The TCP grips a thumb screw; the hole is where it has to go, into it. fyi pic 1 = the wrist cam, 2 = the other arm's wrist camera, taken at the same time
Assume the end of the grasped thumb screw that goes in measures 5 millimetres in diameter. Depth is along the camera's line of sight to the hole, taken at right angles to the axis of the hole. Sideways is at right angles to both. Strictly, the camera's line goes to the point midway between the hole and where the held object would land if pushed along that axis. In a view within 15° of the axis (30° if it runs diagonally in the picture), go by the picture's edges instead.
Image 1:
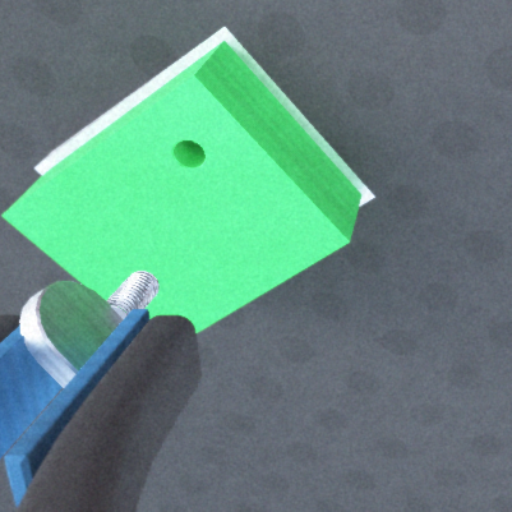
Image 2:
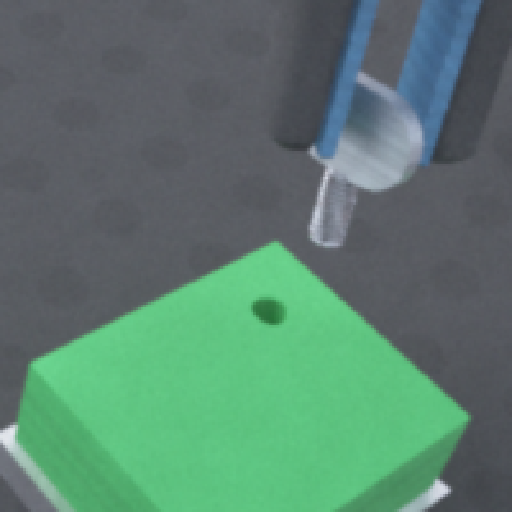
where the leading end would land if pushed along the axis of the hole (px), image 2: (279, 357)
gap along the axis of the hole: 24.9 mm
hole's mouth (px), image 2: (270, 310)

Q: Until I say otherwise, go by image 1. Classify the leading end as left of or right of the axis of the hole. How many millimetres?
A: right, 5.4 mm

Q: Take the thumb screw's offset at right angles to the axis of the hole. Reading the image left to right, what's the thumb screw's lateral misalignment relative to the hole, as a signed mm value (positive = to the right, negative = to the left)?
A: +5.4 mm
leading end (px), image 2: (326, 237)
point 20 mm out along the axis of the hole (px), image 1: (145, 216)
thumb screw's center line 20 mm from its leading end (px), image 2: (363, 109)
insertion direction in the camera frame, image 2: [-0.18, 0.76, 0.62]
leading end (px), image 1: (144, 284)

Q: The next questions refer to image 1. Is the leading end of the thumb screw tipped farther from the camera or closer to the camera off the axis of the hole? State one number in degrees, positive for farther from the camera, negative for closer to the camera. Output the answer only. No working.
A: 9

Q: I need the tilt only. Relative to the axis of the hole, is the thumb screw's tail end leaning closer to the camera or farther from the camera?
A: closer
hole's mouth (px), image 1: (189, 154)

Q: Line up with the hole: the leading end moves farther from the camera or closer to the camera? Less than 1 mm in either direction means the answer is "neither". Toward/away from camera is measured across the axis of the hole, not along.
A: closer

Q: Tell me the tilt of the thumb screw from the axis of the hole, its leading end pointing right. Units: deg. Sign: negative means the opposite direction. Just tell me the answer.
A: 6

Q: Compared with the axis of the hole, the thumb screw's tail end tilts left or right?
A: left
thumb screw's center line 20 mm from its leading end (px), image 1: (79, 356)
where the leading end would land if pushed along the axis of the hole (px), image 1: (197, 199)

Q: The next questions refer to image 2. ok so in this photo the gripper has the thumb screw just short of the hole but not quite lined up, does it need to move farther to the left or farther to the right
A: farther to the left
